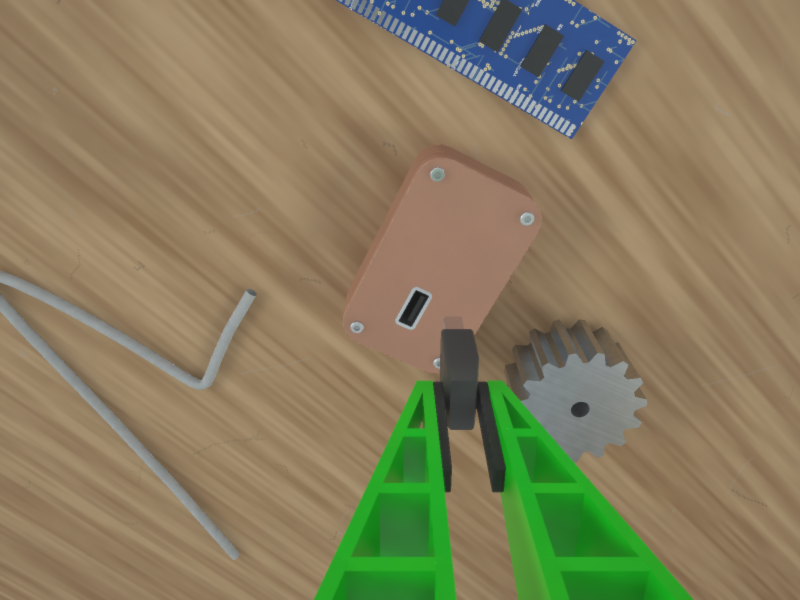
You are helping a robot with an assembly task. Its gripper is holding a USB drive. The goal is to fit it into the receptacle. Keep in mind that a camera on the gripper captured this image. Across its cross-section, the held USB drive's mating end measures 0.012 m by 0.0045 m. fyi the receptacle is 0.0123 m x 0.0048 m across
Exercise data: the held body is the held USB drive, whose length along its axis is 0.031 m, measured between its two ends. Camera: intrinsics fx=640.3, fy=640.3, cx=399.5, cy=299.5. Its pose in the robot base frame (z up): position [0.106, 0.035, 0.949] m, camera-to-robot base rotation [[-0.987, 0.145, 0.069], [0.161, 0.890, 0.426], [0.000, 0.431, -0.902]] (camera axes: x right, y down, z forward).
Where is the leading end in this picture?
(452, 336)

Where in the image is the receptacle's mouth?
(413, 308)

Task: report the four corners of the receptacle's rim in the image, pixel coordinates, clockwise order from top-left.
(415, 289), (429, 295), (411, 327), (398, 321)

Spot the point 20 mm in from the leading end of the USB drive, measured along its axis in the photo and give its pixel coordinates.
(458, 378)

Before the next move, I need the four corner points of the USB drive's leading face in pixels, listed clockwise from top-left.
(444, 316), (461, 316), (459, 356), (442, 356)

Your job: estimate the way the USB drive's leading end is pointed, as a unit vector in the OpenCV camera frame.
[0.00, -0.43, 0.90]

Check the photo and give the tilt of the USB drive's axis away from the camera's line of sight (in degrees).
29.2

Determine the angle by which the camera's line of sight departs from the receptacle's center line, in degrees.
26.4

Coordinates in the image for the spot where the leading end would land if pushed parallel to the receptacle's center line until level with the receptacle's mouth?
(443, 282)

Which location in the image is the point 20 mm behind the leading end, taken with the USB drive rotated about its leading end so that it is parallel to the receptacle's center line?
(458, 378)

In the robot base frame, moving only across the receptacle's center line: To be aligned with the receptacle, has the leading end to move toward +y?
Yes

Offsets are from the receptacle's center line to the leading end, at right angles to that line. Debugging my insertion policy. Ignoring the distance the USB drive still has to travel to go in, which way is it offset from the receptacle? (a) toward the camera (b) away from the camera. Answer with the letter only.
a

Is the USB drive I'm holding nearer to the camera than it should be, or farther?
It's nearer than it should be.

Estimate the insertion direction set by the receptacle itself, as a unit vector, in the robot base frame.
[0.00, 0.00, -1.00]

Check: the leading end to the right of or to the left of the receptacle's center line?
Right

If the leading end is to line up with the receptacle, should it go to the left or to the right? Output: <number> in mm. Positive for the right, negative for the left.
-10.1

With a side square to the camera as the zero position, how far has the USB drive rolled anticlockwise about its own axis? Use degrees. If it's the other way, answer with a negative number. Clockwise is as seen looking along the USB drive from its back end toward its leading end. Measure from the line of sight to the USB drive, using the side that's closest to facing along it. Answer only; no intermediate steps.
-9.6

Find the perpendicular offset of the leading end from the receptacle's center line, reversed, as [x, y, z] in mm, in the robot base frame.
[10.5, 7.3, 0.0]

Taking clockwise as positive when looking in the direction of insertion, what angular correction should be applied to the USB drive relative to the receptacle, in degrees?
26.4°

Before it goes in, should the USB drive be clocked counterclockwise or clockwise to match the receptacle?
clockwise
